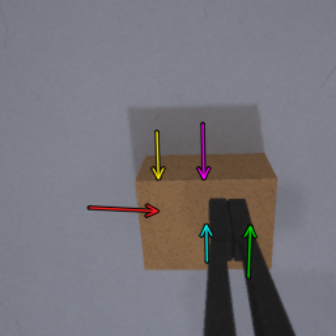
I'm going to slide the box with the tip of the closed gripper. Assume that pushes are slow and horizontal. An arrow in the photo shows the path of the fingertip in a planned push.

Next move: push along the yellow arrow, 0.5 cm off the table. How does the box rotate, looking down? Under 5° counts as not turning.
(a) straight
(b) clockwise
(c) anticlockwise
c
